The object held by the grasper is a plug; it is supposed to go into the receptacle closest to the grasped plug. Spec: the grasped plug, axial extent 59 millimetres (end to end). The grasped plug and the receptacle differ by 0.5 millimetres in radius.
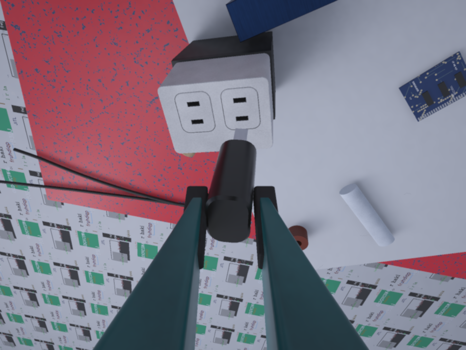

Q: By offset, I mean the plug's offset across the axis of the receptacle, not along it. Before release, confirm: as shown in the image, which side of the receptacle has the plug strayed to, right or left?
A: Right

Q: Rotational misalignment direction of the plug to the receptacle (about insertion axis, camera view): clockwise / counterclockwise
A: clockwise

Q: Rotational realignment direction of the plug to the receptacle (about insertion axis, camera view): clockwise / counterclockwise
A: counterclockwise

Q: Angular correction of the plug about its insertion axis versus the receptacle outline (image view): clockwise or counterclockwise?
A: counterclockwise

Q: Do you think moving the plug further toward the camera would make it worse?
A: Yes

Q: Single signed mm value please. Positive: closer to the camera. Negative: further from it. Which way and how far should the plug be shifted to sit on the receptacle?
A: -5
